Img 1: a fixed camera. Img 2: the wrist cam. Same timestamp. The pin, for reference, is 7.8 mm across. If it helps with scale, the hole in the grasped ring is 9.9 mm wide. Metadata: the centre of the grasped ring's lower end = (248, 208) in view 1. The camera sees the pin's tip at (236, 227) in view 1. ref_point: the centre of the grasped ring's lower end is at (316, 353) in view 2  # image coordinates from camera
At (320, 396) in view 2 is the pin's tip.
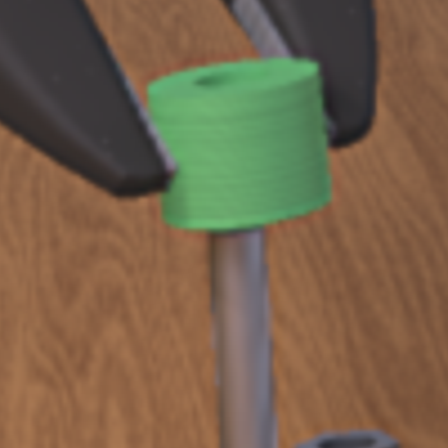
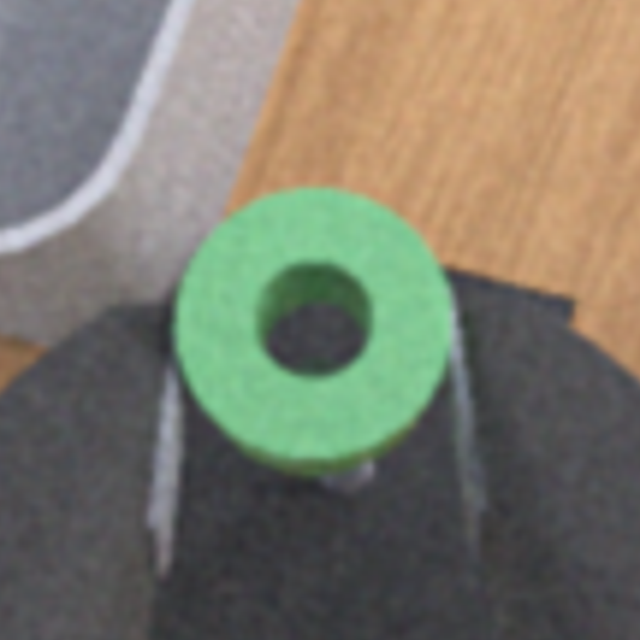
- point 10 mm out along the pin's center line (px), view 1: (231, 154)
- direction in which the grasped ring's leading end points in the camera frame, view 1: [0.09, 0.99, 0.13]
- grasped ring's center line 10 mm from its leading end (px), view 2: (315, 335)
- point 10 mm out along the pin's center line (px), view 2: (313, 379)
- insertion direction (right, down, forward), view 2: [0.04, 0.34, 0.94]
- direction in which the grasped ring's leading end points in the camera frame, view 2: [-0.01, 0.32, 0.95]
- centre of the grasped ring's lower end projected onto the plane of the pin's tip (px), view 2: (318, 359)
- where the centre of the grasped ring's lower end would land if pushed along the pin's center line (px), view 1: (249, 231)
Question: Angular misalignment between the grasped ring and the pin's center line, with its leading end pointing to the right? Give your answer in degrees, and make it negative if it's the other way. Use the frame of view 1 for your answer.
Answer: 3
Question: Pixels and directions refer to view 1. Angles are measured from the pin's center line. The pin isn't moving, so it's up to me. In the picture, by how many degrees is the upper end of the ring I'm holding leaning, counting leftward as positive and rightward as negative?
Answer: 3°
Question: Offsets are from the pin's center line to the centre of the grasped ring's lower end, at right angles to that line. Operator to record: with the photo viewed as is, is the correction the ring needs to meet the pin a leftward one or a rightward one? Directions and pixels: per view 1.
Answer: Leftward
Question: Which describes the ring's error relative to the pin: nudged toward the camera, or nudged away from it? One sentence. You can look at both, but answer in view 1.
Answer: It's nudged toward the camera.
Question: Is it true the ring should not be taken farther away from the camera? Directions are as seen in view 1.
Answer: No
